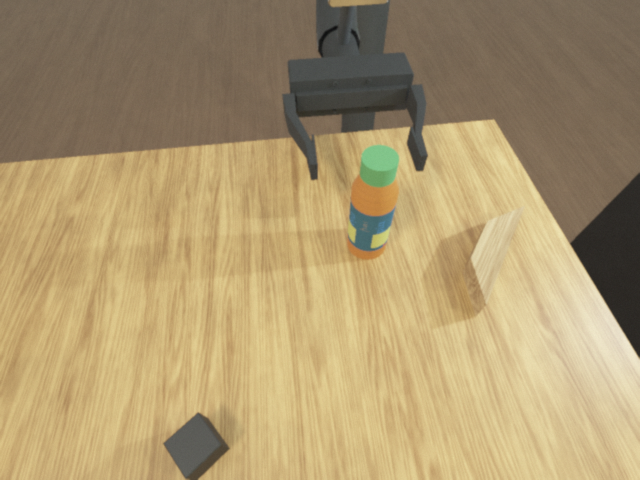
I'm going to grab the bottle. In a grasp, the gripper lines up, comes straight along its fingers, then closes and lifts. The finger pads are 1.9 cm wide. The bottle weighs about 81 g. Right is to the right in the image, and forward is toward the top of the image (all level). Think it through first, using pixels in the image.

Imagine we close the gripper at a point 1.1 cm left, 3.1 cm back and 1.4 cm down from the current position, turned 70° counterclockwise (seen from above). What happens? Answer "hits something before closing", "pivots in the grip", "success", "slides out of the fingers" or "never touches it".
Open fingertips: (346, 248) and (365, 170)
Their height above the table: 5.7 cm
Way in: clear.
The fingers overlap it by 0.6 cm from their tips.
They meet a corner or a slope.
That's too steep for friction to hold.
Answer: slides out of the fingers
